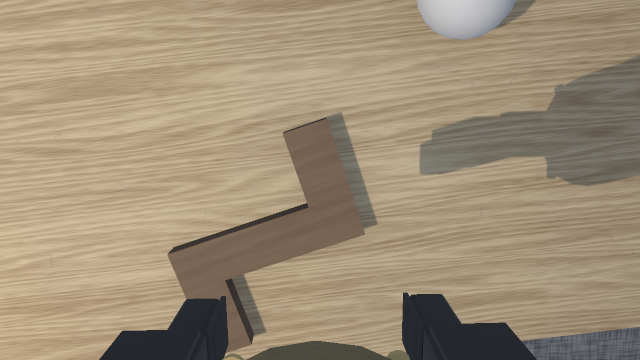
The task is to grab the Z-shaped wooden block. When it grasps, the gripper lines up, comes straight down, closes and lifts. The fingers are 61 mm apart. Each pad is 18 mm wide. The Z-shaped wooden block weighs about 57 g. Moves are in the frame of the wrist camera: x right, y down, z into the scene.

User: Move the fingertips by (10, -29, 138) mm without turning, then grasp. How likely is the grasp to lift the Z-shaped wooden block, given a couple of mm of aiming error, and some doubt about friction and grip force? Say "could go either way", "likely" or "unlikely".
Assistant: unlikely
